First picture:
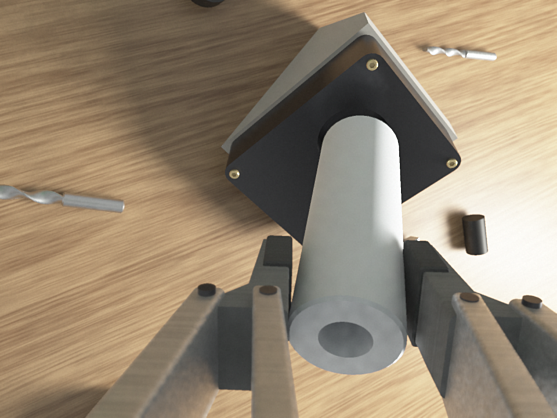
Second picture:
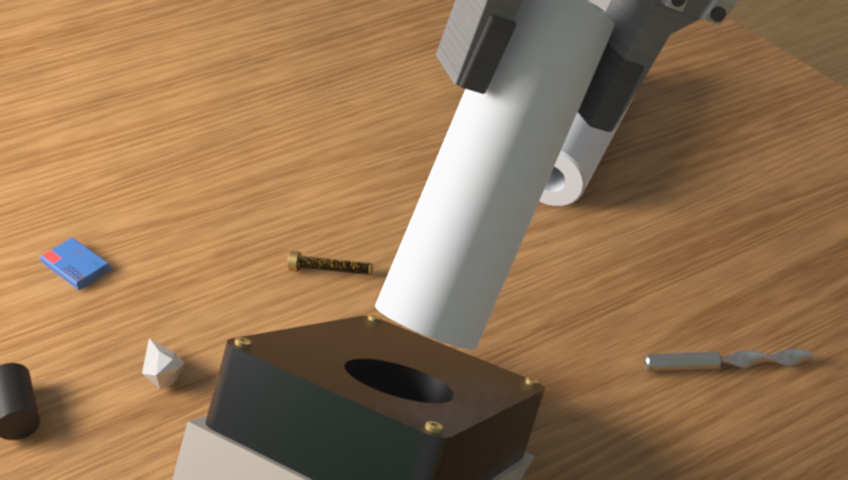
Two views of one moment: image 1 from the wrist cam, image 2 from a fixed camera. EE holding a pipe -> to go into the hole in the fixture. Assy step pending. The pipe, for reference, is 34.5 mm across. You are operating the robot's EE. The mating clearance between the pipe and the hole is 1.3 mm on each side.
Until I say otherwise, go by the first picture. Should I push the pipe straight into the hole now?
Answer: Not yet. Swing the pipe's back end 8° to the right, pivoting on its tip. Move the pipe 1.8 mm to the left and 7.1 mm further from the camera. Then push it straight in.
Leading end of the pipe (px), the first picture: [359, 150]
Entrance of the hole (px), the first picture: [354, 142]
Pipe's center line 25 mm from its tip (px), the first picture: [357, 179]
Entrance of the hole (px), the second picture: [399, 380]
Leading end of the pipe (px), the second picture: [426, 326]
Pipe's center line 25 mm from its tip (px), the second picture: [456, 253]
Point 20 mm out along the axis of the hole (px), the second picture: [416, 322]
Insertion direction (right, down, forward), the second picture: [-0.28, 0.95, 0.14]
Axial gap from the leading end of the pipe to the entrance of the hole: 21.1 mm
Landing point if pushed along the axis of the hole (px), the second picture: [407, 388]
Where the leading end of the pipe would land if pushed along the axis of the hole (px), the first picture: [355, 129]
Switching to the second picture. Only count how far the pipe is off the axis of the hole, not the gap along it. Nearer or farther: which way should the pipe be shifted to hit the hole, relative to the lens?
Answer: Farther
